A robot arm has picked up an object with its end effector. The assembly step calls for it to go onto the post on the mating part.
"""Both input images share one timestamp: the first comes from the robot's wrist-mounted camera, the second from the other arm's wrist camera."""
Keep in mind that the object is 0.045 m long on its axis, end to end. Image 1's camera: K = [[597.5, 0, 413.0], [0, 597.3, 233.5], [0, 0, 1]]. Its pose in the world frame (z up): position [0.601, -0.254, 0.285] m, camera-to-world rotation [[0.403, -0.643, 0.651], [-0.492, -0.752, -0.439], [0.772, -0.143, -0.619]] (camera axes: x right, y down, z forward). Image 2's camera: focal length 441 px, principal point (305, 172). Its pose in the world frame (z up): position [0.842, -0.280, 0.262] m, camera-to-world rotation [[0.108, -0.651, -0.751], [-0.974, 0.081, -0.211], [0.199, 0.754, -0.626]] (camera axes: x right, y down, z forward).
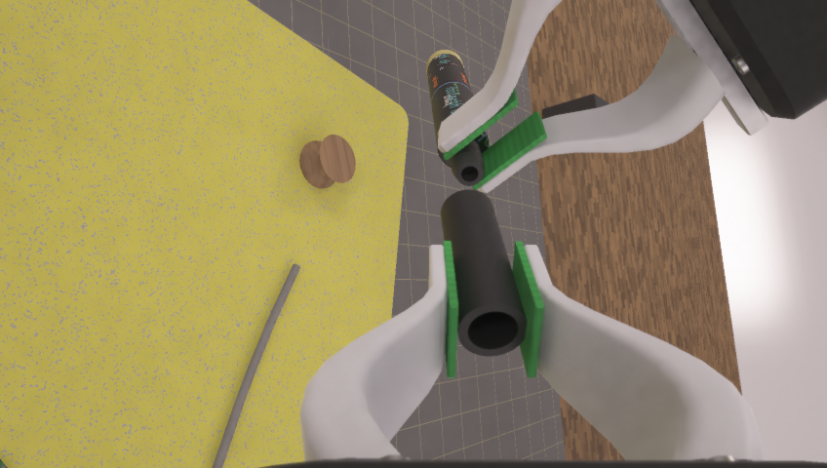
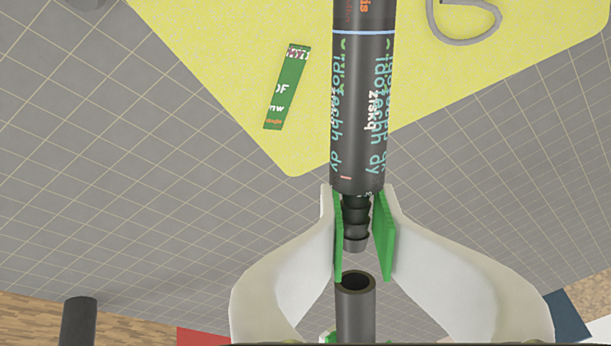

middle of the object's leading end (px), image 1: (466, 212)
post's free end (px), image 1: (469, 174)
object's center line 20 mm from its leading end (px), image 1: (476, 256)
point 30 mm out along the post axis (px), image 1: (482, 226)
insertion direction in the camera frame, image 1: [-0.02, -0.50, 0.87]
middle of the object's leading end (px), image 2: (354, 281)
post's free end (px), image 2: (353, 247)
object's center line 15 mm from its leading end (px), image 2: (355, 317)
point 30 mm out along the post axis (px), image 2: (350, 325)
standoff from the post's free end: 15.5 mm
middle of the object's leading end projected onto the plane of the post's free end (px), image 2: (356, 240)
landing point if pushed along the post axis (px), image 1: (461, 186)
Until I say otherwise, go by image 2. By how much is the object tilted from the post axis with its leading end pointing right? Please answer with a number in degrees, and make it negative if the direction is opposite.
-3
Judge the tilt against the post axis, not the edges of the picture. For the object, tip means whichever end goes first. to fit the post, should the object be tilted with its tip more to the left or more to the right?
right
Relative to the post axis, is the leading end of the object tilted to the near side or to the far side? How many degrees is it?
near side, 2 degrees
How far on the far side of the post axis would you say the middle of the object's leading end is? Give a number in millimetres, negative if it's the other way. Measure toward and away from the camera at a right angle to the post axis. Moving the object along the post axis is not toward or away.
4.3
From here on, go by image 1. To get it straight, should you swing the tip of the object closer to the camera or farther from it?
farther
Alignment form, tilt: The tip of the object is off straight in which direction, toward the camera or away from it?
The tip is off straight by 4° toward the camera.
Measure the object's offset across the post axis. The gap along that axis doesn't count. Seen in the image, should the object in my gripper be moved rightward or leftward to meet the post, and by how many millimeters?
Rightward, 3.0 mm
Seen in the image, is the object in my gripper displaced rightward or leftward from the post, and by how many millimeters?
Leftward, 3.0 mm
